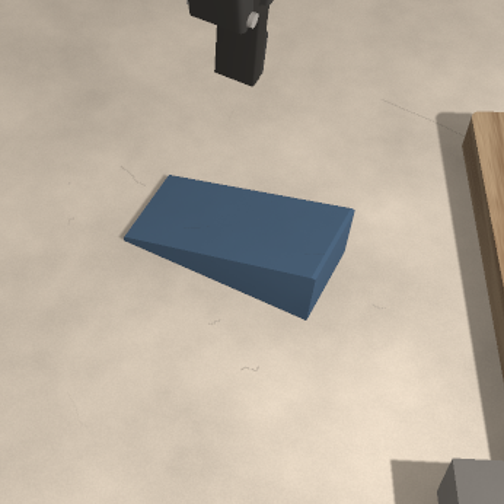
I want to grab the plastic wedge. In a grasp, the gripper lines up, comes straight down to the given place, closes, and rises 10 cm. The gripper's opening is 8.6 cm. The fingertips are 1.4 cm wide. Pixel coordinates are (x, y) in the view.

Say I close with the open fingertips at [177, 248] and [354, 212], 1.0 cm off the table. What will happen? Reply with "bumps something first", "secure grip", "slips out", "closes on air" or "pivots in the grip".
bumps something first
